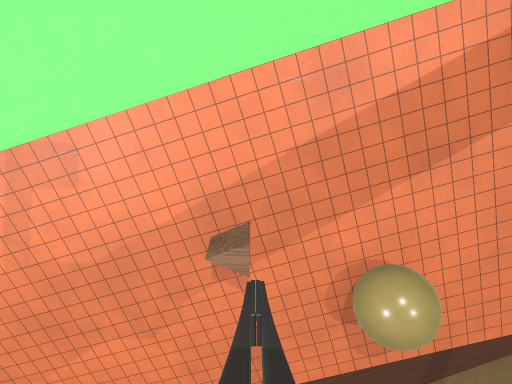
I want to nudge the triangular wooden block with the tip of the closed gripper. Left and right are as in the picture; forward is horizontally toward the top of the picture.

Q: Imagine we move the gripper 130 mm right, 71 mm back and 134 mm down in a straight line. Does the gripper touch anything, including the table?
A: Yes
